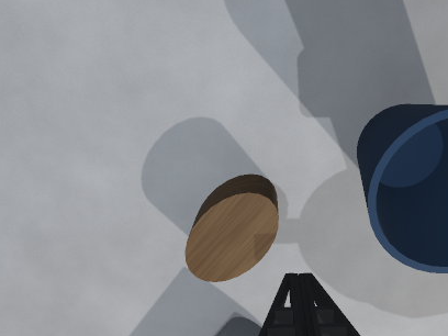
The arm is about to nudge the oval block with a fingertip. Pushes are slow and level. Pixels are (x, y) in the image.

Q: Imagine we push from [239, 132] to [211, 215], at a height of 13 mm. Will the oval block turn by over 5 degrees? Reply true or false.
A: true

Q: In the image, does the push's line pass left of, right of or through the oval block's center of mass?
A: Left of it

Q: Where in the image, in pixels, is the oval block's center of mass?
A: [233, 226]

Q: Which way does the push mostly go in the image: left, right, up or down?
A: down
